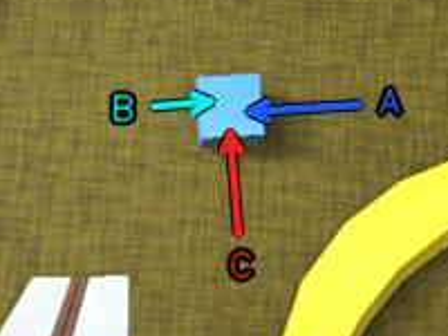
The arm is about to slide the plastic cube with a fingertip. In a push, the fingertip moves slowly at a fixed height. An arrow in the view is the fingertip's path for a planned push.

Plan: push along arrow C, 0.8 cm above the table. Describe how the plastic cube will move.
It slides along with almost no turn.
